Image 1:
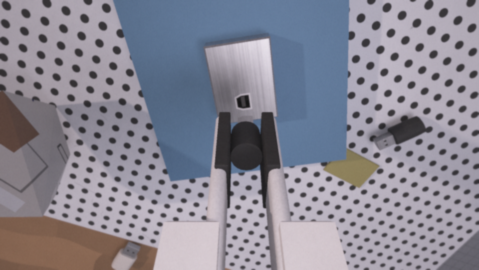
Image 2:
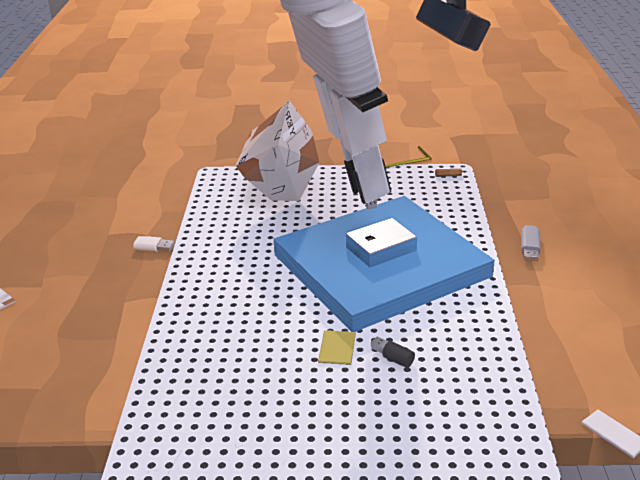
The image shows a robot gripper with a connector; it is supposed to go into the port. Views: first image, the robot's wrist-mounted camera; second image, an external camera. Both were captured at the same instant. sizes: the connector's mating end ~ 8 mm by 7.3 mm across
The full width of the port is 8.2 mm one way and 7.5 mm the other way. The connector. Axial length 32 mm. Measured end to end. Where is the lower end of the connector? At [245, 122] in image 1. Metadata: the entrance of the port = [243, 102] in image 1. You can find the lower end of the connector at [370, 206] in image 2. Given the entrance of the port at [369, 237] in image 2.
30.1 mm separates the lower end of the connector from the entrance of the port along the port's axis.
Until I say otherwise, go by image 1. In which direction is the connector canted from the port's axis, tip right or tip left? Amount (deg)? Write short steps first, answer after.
Tip at [245, 122]
30 mm back along its center line: [246, 154]
If it were straight, that would be at [246, 154]
The difference has a component of 0.0 px right
At about 2.48 px/mm, that's 0.0 / 2.48 = 0.0 mm
Its rear end leans asin(0.0 / 30) = 0° that way
Answer: 0 degrees
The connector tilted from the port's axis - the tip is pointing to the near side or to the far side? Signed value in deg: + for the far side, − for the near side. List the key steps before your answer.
Tip at [245, 122]
30 mm back along its center line: [246, 154]
If it were straight, that would be at [246, 154]
The difference has a component of 0.0 px to the near side
At about 2.13 px/mm, that's 0.0 / 2.13 = 0.0 mm
Its rear end leans asin(0.0 / 30) = 0° that way
Answer: 0
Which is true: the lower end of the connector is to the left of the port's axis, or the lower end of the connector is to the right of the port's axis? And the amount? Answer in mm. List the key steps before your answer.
Tip at [245, 122], port at [243, 102]
Gap along the axis ≈ 30.1 mm
Pushed straight in, it lands at [244, 101]
Its miss has a component of 0.9 px right
Scale that way ≈ 1.7 px/mm
Offset = 0.9 / 1.7 = 0.5 mm
Answer: 0.5 mm right
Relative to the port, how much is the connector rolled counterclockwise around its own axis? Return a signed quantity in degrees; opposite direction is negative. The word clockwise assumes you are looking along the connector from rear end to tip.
-9
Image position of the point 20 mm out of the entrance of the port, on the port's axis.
[243, 115]
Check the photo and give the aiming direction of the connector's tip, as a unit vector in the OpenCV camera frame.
[0.00, -0.46, 0.89]
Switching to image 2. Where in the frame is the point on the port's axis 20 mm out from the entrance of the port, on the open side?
[370, 217]
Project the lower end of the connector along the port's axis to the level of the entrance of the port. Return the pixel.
[370, 238]
